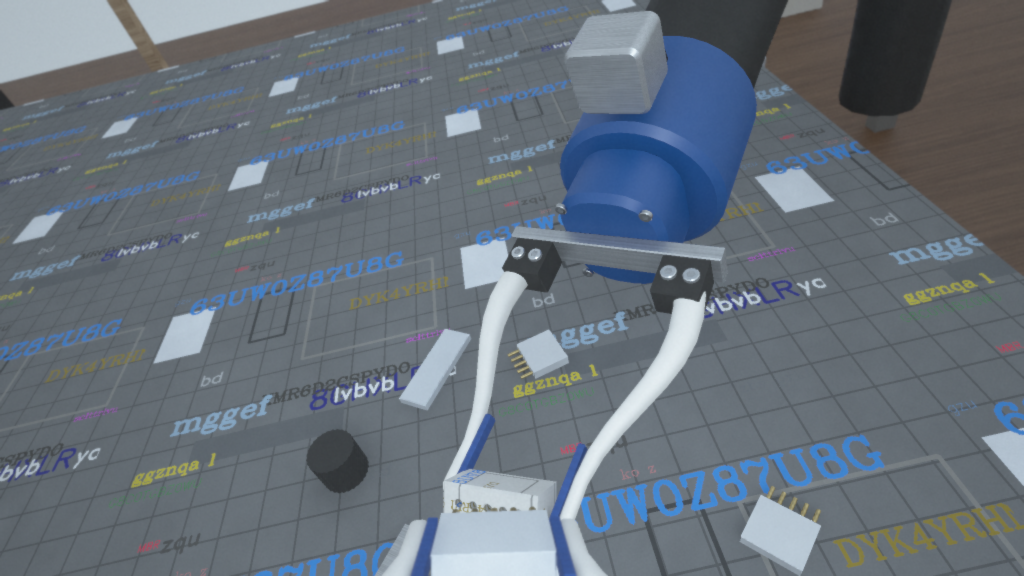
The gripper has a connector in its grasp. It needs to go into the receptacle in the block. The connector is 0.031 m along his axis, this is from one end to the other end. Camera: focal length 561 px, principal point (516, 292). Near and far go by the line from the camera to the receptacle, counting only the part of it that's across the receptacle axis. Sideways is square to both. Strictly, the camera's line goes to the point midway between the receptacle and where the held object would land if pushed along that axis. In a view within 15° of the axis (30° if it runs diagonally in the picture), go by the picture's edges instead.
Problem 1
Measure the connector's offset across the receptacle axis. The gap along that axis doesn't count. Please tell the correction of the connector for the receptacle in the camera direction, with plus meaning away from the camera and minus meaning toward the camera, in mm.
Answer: +12.1 mm

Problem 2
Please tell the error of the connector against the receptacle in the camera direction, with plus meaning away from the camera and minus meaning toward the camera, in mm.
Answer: -12.1 mm

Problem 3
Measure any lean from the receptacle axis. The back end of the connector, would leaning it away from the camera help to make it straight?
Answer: Yes

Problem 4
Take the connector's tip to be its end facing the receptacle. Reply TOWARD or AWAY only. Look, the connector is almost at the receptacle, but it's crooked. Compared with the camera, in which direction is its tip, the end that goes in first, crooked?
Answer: AWAY

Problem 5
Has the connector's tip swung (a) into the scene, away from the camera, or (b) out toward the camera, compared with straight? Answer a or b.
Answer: a

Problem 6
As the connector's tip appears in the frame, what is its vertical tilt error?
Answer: Tip tilted up

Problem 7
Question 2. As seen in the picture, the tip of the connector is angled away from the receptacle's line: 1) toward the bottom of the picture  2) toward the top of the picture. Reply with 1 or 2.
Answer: 2
